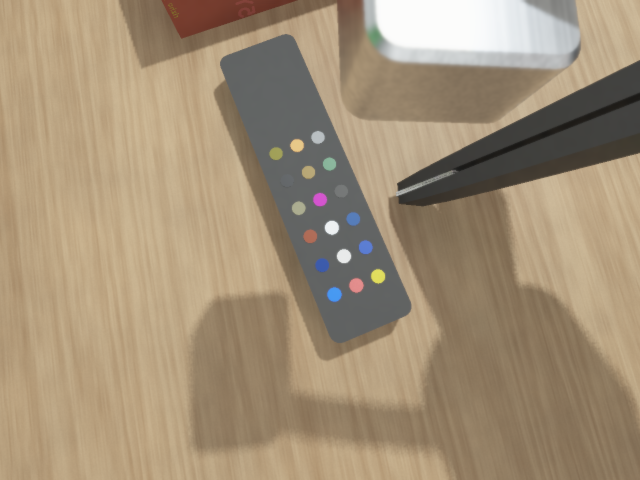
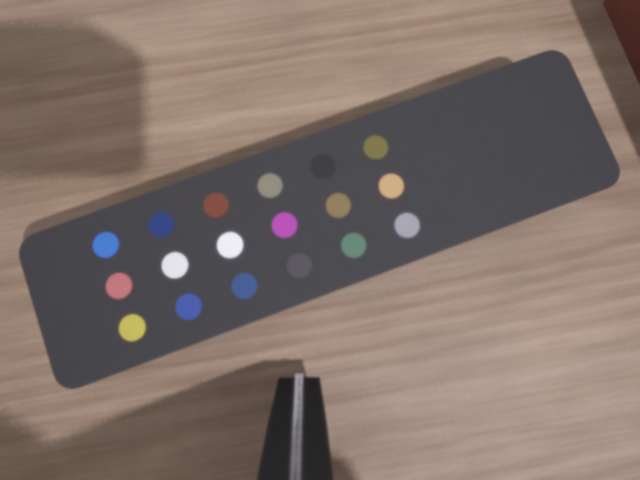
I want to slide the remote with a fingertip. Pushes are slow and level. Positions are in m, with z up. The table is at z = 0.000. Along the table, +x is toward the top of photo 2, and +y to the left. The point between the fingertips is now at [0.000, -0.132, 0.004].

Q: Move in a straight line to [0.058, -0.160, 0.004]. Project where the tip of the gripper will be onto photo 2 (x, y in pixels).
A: [391, 202]

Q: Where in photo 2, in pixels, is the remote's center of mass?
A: [324, 216]

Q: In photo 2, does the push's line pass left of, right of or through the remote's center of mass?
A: Right of it

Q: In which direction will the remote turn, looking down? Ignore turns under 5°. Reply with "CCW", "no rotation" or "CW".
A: CCW
